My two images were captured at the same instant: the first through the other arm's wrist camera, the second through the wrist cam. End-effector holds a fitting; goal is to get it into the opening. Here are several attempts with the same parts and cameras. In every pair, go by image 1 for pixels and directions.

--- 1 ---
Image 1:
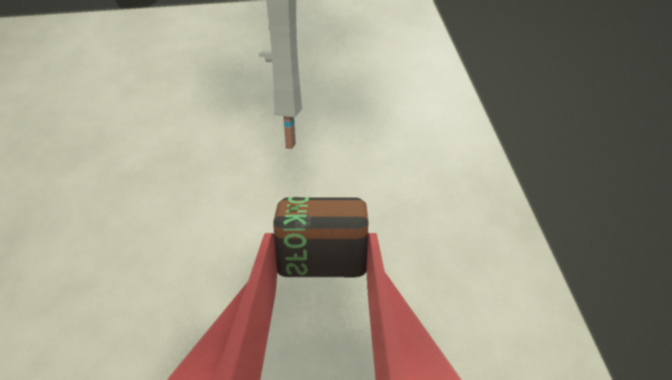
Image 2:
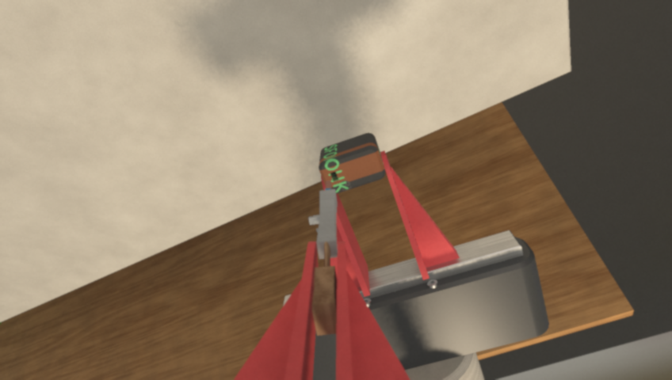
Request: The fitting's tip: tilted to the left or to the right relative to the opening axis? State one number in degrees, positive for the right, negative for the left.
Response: 0
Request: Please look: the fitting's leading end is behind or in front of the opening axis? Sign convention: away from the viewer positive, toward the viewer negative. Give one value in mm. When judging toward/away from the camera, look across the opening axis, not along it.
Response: 4.6
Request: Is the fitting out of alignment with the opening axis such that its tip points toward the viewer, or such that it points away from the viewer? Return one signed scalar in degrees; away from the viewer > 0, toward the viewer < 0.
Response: 3
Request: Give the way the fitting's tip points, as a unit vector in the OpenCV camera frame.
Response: [0.00, 0.85, 0.52]

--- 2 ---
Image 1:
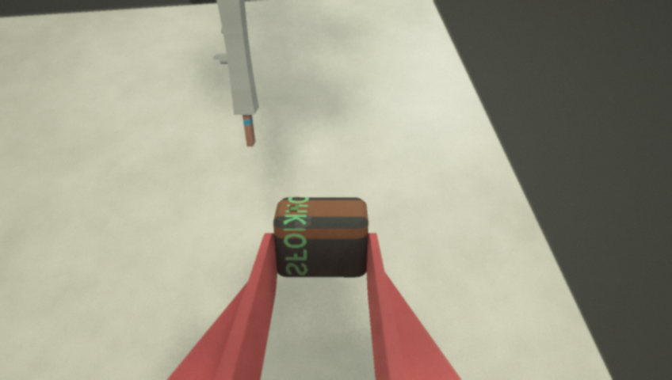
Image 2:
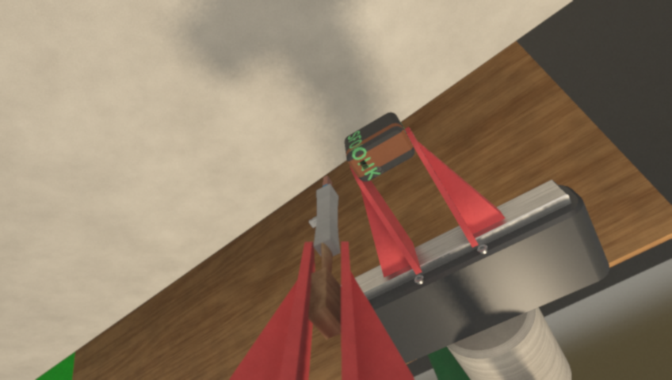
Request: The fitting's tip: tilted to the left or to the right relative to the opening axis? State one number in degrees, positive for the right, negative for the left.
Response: 2
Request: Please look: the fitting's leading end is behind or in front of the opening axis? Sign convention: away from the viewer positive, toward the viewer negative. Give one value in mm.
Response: 11.4
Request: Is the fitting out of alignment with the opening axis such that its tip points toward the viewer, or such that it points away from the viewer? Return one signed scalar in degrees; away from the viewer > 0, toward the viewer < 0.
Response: 0
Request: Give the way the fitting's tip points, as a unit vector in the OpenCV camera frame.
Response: [0.03, 0.87, 0.49]

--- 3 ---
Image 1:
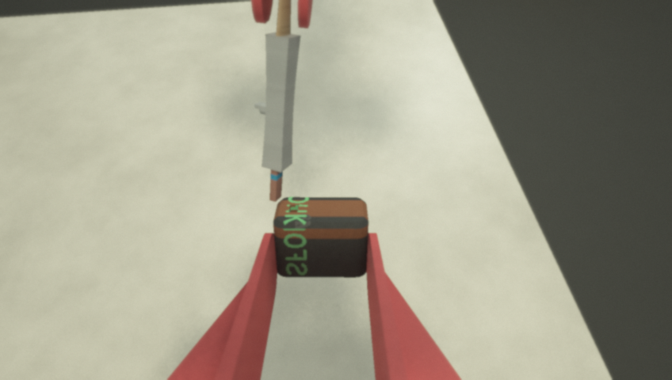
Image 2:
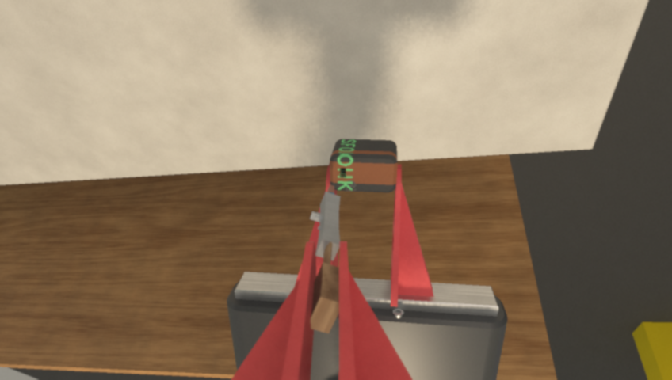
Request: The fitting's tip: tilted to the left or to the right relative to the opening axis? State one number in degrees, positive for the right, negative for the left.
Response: -6
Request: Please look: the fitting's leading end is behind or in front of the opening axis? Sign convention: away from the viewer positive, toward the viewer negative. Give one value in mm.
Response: -4.0
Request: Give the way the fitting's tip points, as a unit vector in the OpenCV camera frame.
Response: [-0.11, 0.87, 0.47]
